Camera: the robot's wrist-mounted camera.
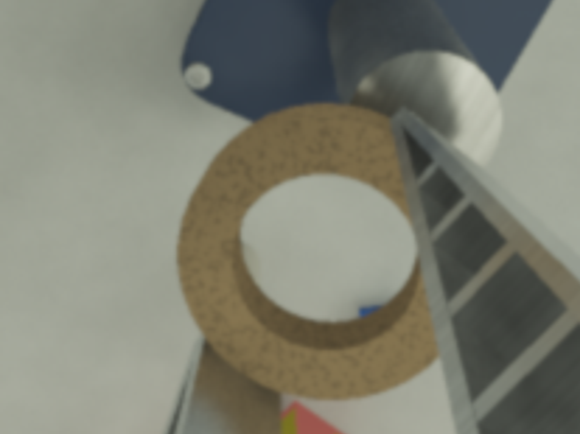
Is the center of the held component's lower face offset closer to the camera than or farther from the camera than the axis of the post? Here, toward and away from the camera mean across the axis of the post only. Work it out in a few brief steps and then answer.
Leading end at x=328, y=240, post at x=423, y=125
Gap along the axis ≈ 3.4 mm
Pushed straight on, it lands at x=327, y=229
Its miss has a component of 80.0 px farther from the camera
Scale that way ≈ 5.69 px/mm
Offset = 80.0 / 5.69 = 14.1 mm
=> farther
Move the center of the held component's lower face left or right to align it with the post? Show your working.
Leading end at x=328, y=240, post at x=423, y=125
Gap along the axis ≈ 3.4 mm
Pushed straight on, it lands at x=327, y=229
Its miss has a component of 117.5 px left
Scale that way ≈ 6.27 px/mm
Offset = 117.5 / 6.27 = 18.7 mm
=> right
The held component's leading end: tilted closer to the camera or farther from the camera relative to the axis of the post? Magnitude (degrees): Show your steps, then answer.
Leading end at x=328, y=240
10 mm back along its center line: x=324, y=268
If it were straight, that would be at x=332, y=274
The difference has a component of 7.5 px closer to the camera
At about 5.97 px/mm, that's 7.5 / 5.97 = 1.3 mm
Its rear end leans asin(1.3 / 10) = 7° that way, so its leading end points farther from the camera
=> farther, 7°
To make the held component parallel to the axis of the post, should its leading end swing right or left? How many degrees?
left, 5°
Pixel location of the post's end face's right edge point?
x=500, y=108
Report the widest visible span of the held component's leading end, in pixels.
283 px
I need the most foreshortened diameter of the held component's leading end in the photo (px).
263 px
